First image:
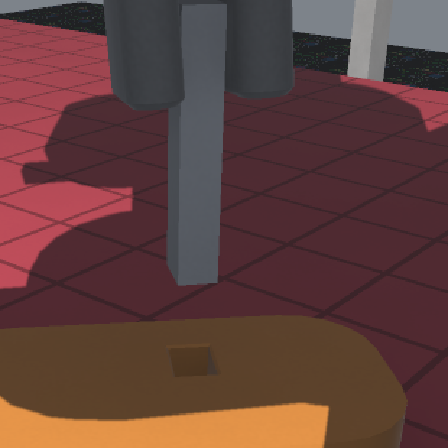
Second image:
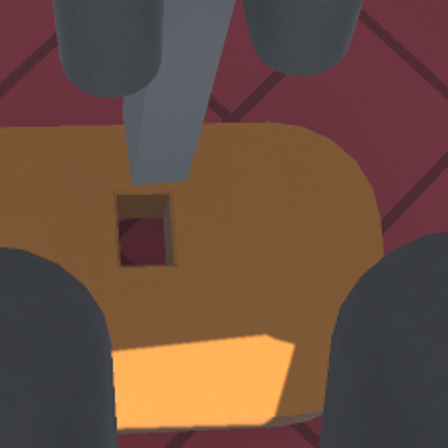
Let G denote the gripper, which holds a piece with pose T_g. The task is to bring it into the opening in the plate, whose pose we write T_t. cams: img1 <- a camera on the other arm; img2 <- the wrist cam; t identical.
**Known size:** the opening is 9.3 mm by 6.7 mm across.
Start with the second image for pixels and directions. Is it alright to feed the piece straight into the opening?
Not yet. Tilt the piece's tail end 2.2° nearer to the camera, pivoting on its tip. Roll it 3.8° clockwise, as seen from its tail end. Move the piece 0.08 cm to the right and 0.40 cm nearer to the camera. Then guide it straight in.
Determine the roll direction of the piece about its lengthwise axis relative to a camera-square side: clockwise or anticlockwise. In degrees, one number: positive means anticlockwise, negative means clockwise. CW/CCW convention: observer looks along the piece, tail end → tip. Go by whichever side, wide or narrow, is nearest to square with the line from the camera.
17.2
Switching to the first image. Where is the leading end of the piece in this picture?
(191, 273)
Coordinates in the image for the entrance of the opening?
(192, 359)
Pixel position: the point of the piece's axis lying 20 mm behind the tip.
(194, 145)
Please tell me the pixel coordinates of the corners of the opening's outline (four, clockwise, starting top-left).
(167, 346), (208, 344), (218, 373), (175, 375)
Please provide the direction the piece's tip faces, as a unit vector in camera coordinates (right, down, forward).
[0.00, 0.89, 0.45]
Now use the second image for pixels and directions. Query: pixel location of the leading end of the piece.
(154, 146)
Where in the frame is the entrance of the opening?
(145, 228)
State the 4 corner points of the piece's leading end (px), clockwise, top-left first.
(122, 113), (176, 108), (187, 180), (132, 185)
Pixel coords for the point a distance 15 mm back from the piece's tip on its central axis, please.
(169, 63)
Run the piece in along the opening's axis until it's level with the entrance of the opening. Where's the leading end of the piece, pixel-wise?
(144, 197)
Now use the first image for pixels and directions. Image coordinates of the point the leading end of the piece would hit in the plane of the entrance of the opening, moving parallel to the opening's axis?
(189, 347)
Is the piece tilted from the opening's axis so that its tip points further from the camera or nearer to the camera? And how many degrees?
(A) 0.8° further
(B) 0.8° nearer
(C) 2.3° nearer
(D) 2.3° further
C
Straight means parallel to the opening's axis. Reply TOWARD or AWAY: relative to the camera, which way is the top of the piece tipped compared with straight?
AWAY
